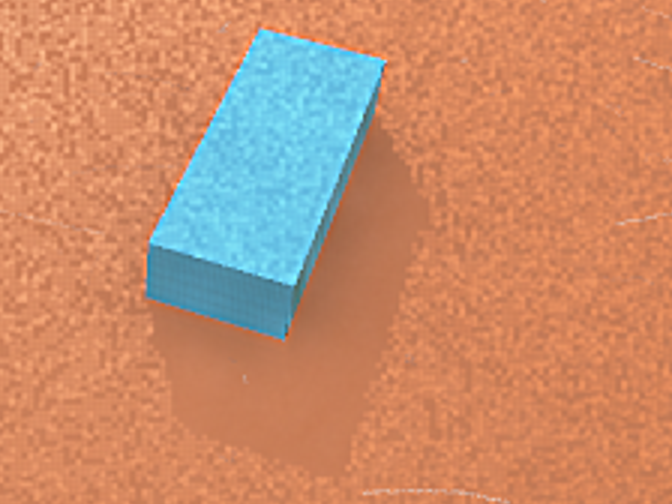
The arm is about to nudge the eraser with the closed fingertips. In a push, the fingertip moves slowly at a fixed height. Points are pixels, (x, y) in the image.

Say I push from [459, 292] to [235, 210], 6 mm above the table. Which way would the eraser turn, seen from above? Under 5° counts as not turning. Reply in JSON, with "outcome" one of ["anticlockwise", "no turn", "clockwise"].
{"outcome": "clockwise"}
